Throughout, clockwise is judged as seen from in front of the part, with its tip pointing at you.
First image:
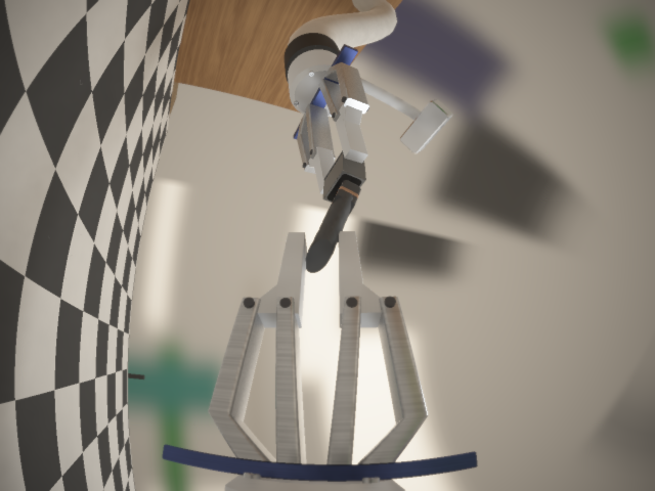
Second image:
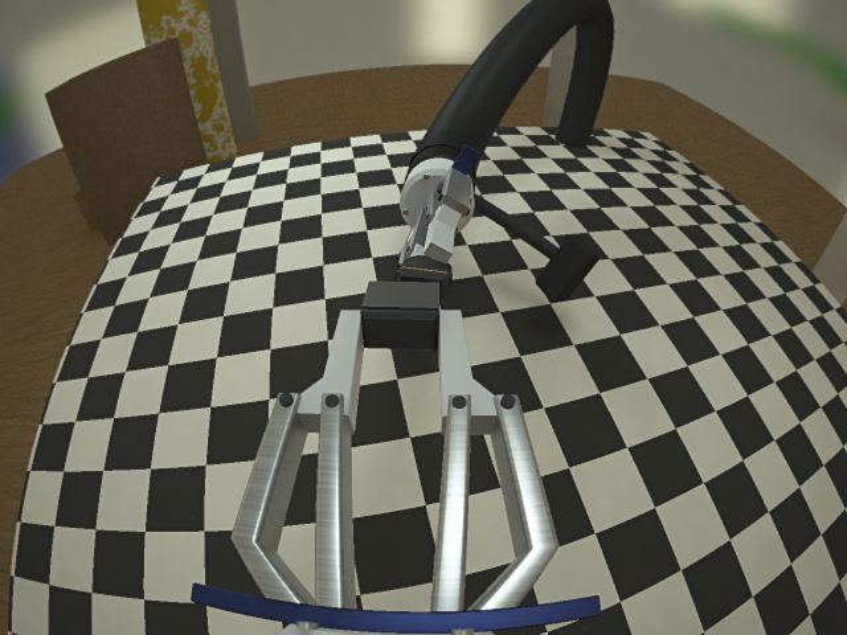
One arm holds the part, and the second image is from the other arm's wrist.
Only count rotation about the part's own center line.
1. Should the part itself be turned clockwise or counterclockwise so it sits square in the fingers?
Clockwise
